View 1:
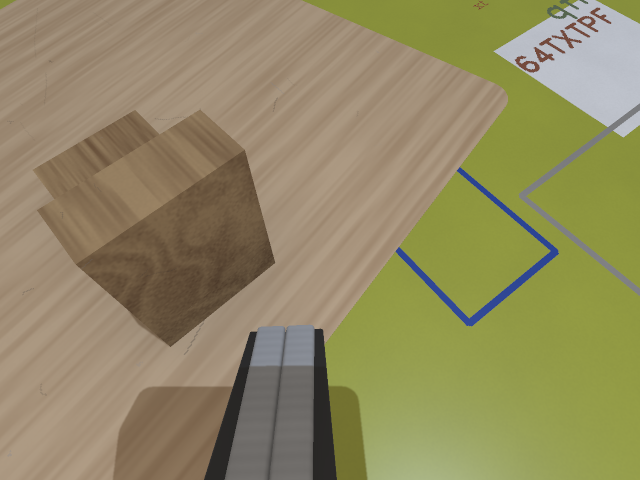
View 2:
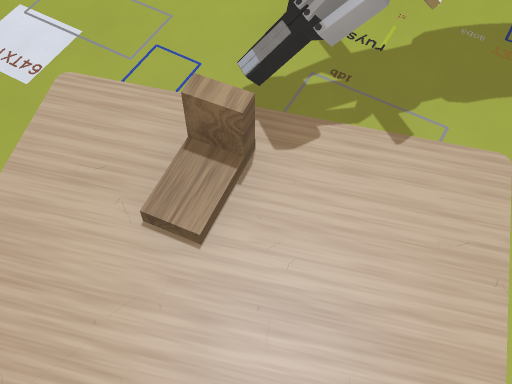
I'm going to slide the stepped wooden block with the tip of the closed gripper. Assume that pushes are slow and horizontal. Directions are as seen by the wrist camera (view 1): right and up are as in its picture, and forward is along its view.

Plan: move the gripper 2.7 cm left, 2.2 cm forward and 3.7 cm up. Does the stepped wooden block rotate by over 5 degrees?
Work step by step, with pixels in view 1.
The push goes from [288, 358] to [199, 207].
In view 1, it goes mostly up.
The center of mass is at [160, 220]. Projected to the push's height, it's at [145, 198].
The push's line passes right of the center of mass.
Pushing up, right of the center of mass, turns it counterclockwise.
Answer: Yes.
